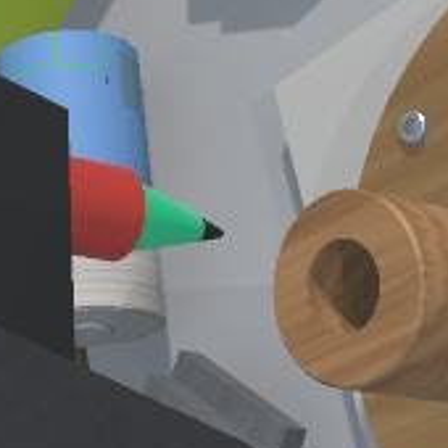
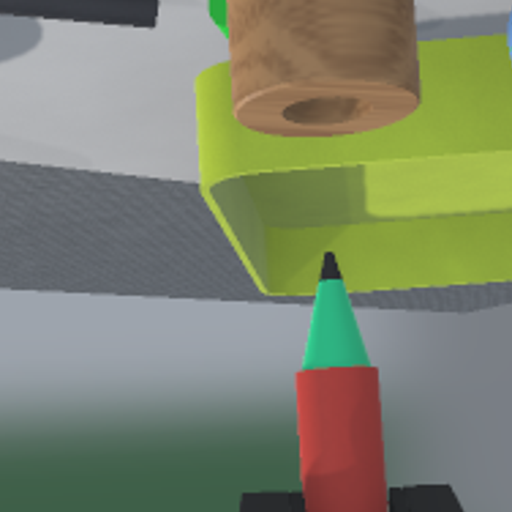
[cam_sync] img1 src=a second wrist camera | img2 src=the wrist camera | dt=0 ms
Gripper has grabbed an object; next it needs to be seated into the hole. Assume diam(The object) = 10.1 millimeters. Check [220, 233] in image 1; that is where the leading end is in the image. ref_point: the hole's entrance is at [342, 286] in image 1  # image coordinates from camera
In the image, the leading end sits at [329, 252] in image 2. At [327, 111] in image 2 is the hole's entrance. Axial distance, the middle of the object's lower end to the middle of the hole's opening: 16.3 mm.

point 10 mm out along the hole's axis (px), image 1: [277, 275]
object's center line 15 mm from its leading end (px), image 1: [112, 213]
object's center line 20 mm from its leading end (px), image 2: [339, 416]
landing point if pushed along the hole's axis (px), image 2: [320, 122]
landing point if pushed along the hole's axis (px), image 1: [326, 253]
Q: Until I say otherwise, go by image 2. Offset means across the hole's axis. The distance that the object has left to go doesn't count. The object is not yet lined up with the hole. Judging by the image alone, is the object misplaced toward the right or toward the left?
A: Toward the left
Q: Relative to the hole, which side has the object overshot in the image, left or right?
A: Left
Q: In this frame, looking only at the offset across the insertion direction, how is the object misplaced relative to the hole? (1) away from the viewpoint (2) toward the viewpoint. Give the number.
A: 1
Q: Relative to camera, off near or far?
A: Far
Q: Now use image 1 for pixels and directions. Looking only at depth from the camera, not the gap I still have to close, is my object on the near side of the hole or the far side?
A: It's on the far side.
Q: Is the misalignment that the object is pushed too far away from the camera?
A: Yes
